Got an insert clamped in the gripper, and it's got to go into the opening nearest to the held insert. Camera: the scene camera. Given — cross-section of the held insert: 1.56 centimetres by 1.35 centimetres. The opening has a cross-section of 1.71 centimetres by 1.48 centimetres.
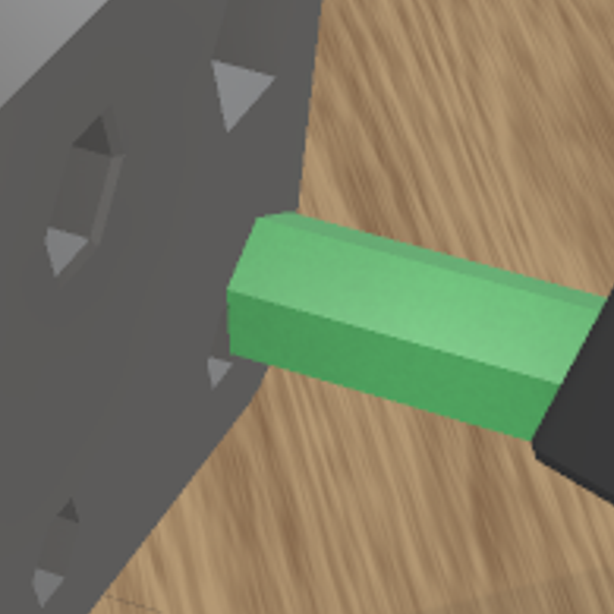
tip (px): (260, 282)
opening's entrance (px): (85, 197)
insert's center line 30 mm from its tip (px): (551, 364)
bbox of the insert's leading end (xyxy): [227, 212, 291, 352]
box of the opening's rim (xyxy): [50, 117, 118, 275]
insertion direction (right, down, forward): [-0.88, -0.26, 0.39]
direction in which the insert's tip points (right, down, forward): [-0.84, -0.23, 0.49]
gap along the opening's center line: 1.87 cm
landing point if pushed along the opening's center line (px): (83, 230)
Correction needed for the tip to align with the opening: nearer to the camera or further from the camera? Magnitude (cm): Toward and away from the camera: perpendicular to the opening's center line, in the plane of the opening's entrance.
nearer, 0.23 cm
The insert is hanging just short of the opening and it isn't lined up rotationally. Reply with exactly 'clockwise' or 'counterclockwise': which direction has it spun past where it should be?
clockwise
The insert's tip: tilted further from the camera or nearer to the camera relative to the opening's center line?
further
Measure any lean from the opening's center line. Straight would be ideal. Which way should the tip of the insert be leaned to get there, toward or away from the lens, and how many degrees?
Toward the lens, 6.2°
